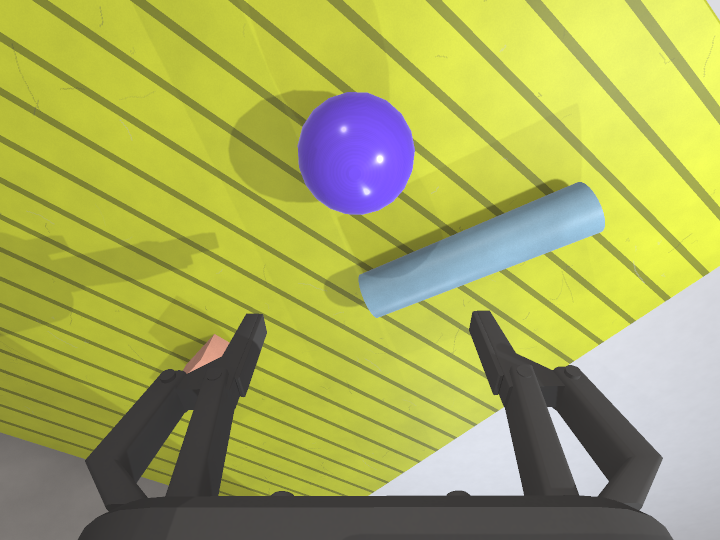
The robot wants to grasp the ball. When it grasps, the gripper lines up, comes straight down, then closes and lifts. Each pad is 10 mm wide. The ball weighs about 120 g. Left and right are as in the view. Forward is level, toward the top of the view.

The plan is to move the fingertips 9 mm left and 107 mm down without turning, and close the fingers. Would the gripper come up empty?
Yes

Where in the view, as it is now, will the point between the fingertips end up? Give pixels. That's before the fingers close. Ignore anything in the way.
(353, 216)

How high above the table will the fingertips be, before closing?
45 mm

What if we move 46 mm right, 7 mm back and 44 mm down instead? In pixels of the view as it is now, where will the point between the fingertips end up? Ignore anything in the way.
(454, 276)

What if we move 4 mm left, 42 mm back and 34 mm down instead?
(358, 338)

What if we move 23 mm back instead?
(366, 360)

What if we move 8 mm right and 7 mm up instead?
(387, 333)
